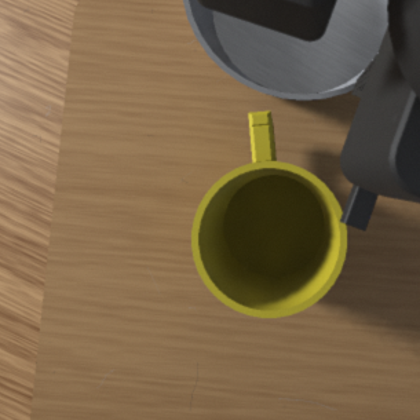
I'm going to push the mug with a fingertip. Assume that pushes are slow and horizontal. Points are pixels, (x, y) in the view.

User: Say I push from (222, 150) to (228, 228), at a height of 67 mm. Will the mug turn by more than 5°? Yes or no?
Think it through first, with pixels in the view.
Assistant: In the view, it goes mostly down.
The center of mass is at (271, 219). Projected to the push's height, it's at (269, 223).
The push's line passes left of the center of mass.
Pushing down, left of the center of mass, turns it counterclockwise.
Answer: Yes
